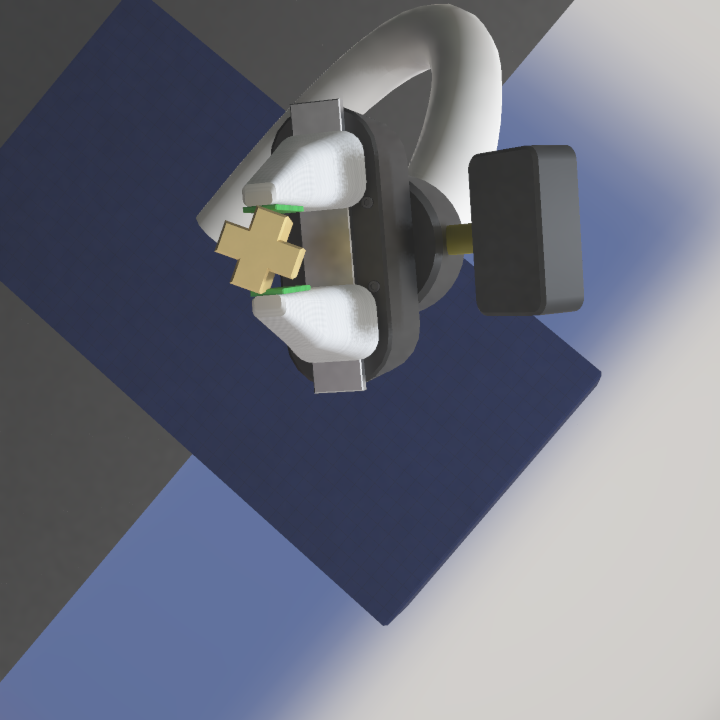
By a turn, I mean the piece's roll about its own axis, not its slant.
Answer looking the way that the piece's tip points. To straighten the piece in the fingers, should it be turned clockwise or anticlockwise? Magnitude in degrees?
Clockwise, 24 degrees
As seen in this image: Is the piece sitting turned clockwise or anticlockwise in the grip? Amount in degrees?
Clockwise, 24 degrees
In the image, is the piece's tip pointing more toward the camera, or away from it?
Toward
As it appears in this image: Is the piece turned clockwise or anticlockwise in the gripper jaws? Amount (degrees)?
Clockwise, 24 degrees
